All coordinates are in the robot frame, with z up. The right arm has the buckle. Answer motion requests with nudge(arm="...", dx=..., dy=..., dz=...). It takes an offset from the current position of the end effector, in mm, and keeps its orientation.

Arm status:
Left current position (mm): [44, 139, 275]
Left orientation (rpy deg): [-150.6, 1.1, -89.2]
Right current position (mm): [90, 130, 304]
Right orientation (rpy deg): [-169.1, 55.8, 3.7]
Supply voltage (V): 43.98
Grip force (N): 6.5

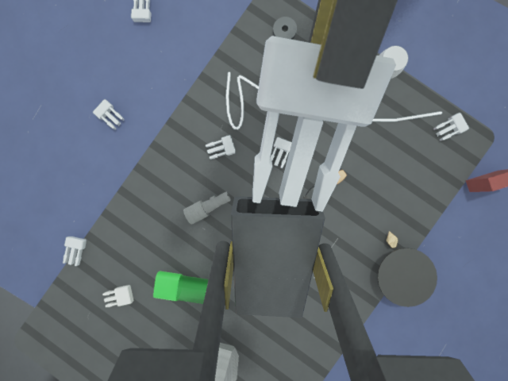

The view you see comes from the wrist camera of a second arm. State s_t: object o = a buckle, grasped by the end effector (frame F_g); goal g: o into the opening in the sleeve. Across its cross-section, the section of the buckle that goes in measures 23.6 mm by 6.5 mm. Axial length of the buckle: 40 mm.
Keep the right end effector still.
nudge(arm="right", dx=0, dy=0, dz=0)
